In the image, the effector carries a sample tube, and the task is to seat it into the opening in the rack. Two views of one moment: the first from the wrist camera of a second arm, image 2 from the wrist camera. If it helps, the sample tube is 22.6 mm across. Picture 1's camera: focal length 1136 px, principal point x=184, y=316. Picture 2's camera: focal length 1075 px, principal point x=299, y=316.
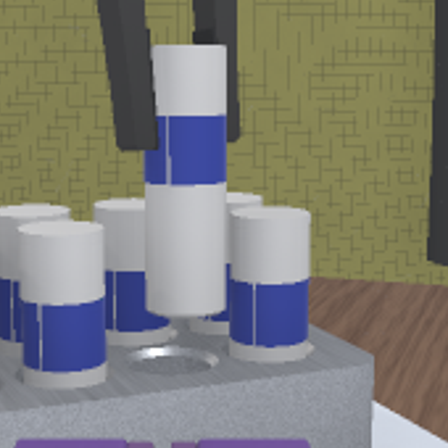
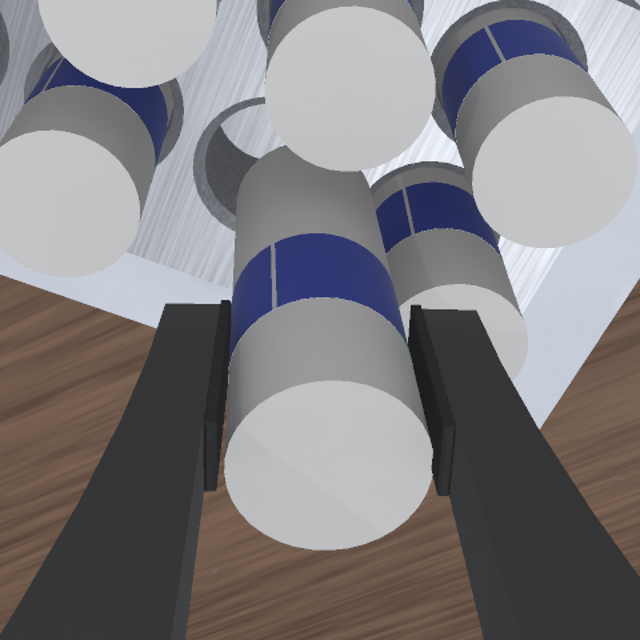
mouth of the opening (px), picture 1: x=170, y=360
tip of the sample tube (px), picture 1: x=185, y=310
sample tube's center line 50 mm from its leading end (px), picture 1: x=184, y=131
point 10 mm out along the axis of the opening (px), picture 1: x=170, y=326
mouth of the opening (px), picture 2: x=270, y=171
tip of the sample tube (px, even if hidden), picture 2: x=304, y=204
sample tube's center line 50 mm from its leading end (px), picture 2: x=318, y=359
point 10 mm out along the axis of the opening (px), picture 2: x=268, y=194
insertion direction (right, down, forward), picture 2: [0.00, -0.51, 0.86]
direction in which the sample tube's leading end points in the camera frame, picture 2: [-0.03, -0.48, 0.88]
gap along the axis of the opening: 13.5 mm
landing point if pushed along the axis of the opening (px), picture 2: x=303, y=172
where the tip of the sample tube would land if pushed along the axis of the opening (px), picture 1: x=186, y=356
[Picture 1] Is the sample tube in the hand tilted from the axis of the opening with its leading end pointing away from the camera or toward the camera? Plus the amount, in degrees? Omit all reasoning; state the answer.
toward, 3 degrees
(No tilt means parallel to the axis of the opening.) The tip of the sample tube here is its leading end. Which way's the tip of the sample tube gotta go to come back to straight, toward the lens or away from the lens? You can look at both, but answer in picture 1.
Away
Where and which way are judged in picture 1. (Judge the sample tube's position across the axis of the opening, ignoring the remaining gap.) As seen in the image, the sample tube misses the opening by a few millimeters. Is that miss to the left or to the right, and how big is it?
To the right, 4.5 mm
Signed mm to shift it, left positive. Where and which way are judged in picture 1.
4.5 mm
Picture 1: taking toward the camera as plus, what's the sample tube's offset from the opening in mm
-3.9 mm
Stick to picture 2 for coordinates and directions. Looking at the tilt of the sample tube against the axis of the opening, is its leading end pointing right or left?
left
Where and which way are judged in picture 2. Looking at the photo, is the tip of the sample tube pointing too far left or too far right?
It's pointing too far left.
